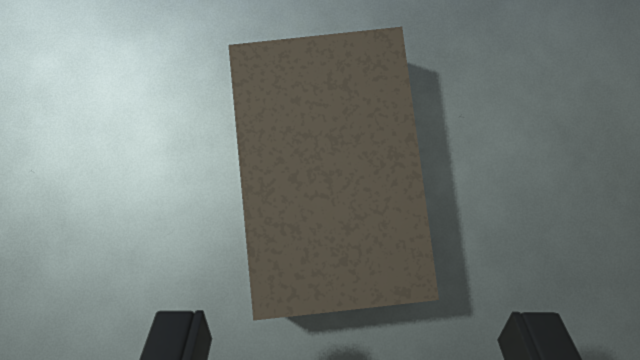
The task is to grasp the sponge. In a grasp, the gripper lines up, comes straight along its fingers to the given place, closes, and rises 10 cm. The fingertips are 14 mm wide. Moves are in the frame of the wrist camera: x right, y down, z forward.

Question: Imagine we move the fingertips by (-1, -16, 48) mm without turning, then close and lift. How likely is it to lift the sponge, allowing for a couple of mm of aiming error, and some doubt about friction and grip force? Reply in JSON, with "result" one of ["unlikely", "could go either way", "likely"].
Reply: {"result": "likely"}
